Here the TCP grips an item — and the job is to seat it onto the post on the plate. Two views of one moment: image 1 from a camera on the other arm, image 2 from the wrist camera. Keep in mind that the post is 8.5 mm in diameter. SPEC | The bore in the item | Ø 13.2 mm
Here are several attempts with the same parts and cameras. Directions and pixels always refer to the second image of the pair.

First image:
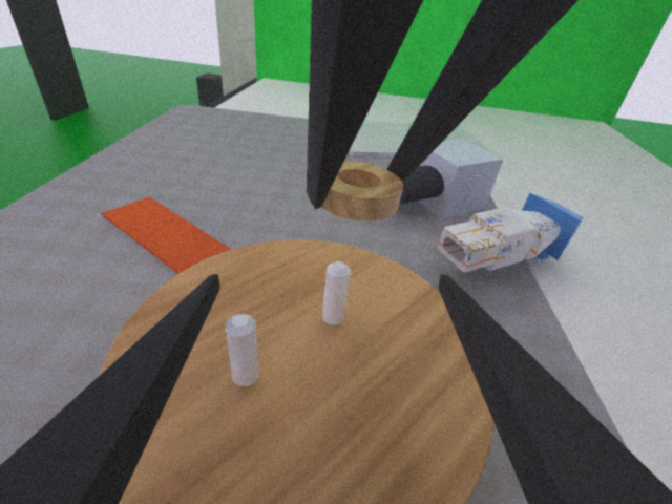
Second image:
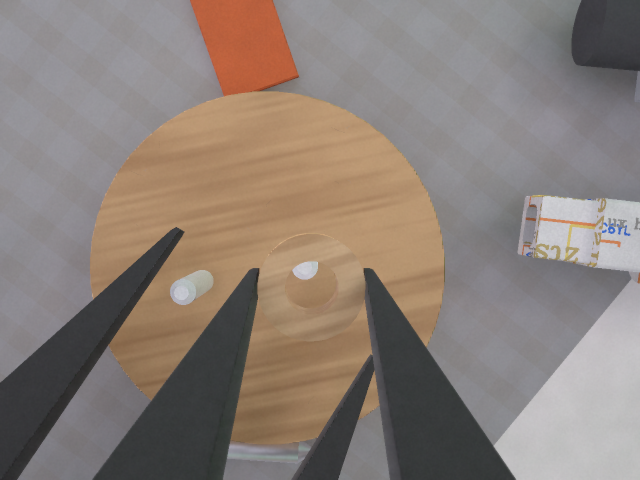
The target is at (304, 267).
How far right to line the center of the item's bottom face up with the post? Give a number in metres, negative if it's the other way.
-0.0025
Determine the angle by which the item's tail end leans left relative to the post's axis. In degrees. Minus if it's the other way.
-3
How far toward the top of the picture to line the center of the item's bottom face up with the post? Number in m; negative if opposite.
0.0012

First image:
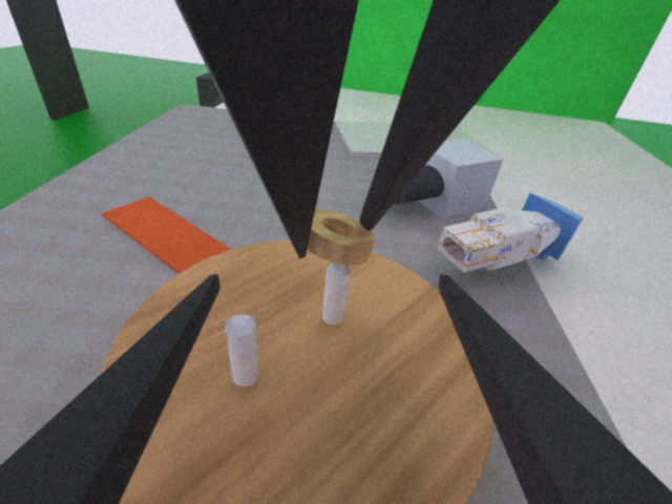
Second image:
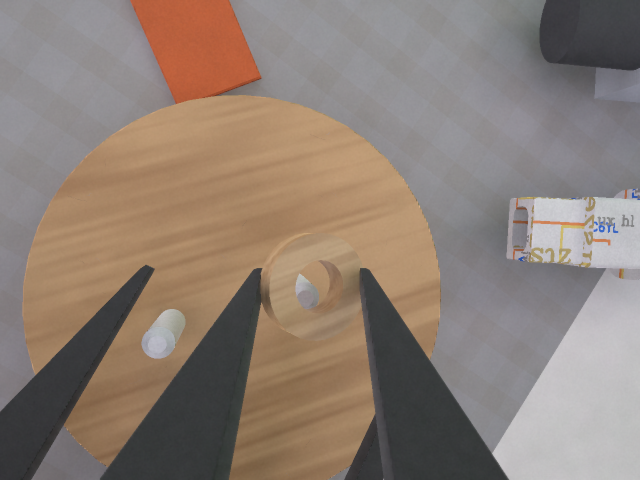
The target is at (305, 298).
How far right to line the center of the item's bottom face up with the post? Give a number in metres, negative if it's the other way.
0.0002
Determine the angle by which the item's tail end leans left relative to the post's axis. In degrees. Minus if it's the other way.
-17
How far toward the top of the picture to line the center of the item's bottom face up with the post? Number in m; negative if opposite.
-0.0049

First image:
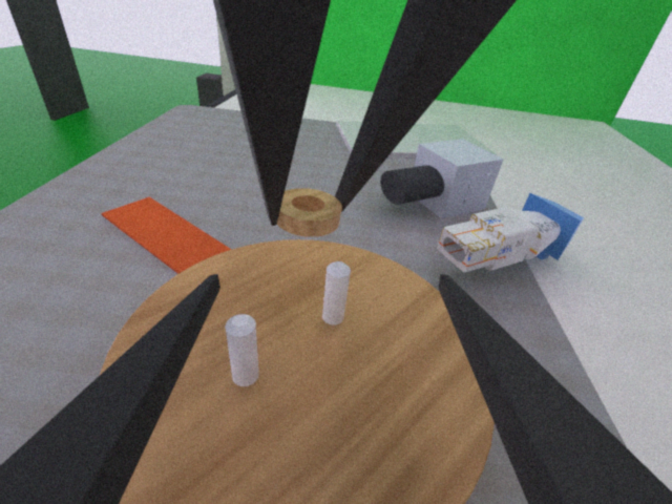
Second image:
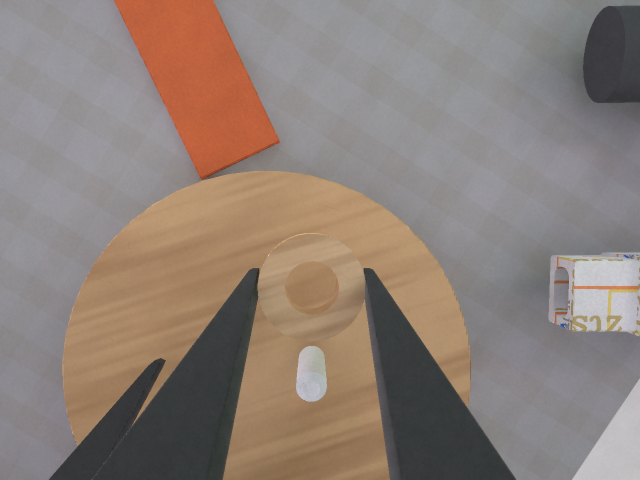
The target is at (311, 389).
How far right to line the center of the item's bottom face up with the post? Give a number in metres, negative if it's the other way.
0.0007
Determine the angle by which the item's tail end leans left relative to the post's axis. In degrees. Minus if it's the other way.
-3
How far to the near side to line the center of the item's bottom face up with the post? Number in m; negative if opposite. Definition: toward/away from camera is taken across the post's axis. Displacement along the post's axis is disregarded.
-0.0289

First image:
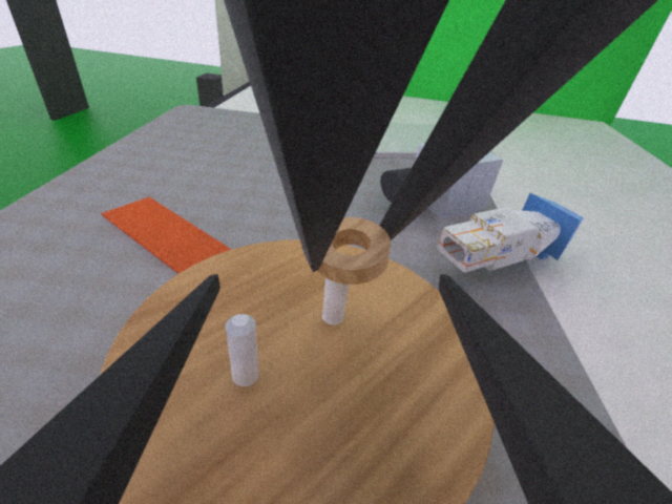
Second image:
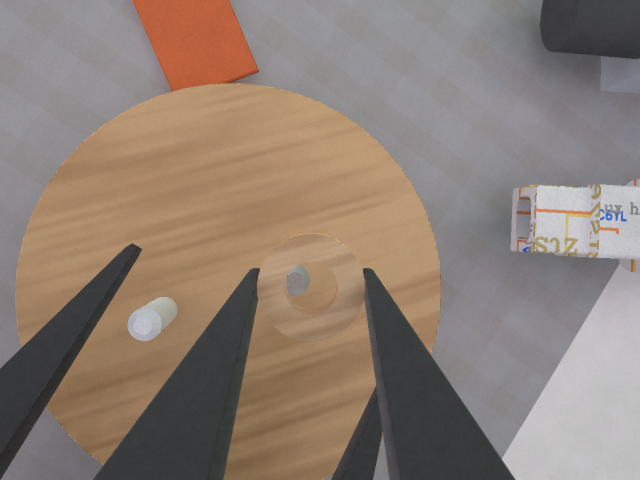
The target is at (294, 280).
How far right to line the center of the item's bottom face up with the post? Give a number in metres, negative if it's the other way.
-0.0041
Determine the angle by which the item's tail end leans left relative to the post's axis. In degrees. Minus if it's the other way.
8
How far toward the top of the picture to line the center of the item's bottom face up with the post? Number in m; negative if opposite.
0.0005

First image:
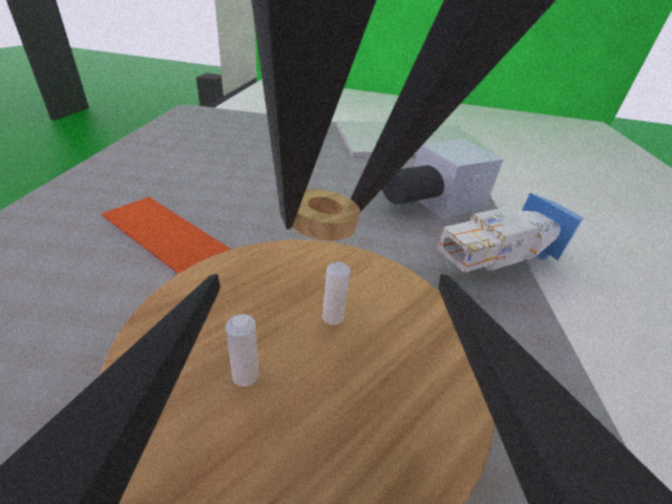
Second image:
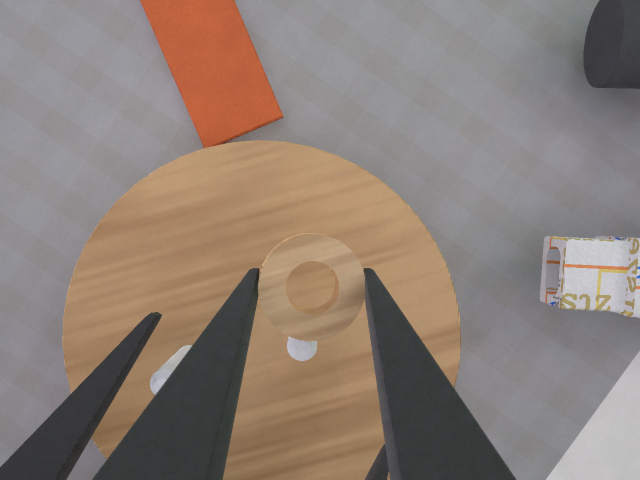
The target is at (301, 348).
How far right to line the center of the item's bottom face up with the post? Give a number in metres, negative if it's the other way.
-0.0025
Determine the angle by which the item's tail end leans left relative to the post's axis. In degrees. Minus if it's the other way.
-6
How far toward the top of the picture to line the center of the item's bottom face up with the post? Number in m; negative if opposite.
-0.0188

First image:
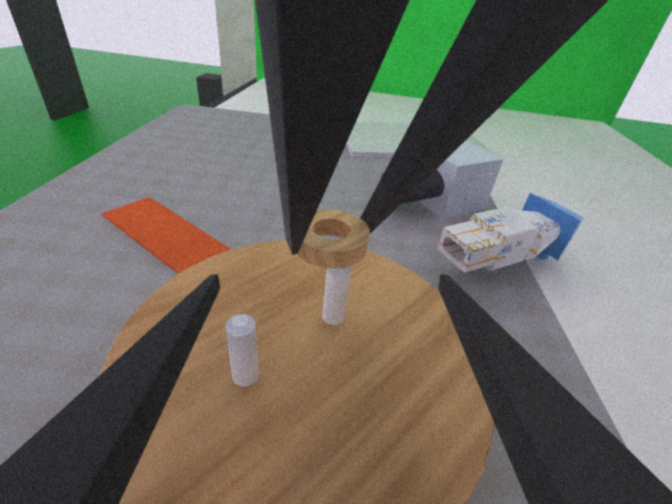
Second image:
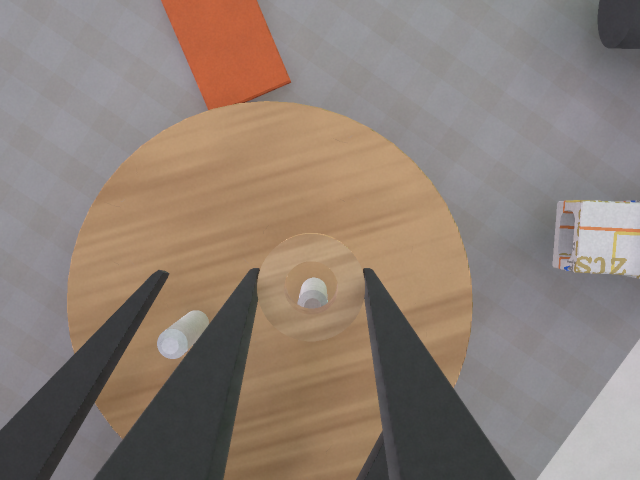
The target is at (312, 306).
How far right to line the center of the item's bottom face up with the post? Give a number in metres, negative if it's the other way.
0.0002
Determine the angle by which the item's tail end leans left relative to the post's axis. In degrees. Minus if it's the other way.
0
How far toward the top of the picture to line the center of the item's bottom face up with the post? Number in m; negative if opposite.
-0.0069
